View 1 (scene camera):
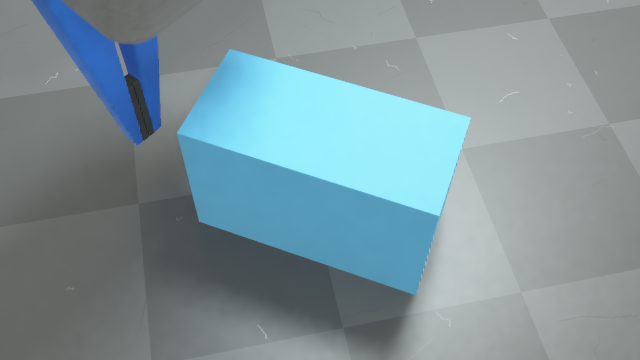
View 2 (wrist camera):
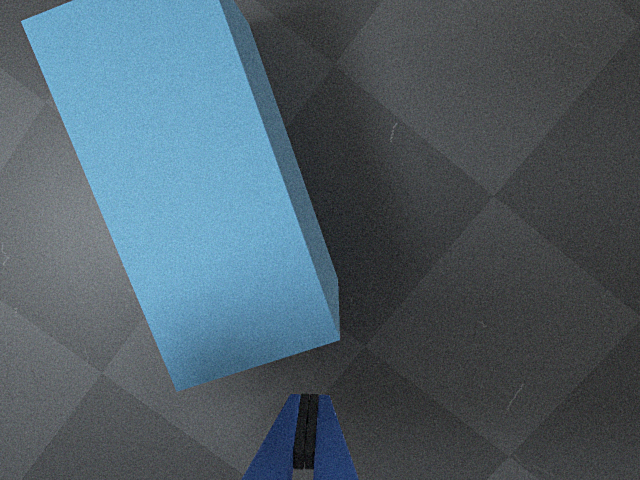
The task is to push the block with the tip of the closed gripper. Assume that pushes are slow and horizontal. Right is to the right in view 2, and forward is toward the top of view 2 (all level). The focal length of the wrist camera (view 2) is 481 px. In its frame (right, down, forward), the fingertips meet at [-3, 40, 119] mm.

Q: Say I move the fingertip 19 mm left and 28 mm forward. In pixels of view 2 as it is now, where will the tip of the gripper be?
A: [229, 289]

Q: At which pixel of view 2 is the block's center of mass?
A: [217, 181]

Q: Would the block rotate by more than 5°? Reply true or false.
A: true
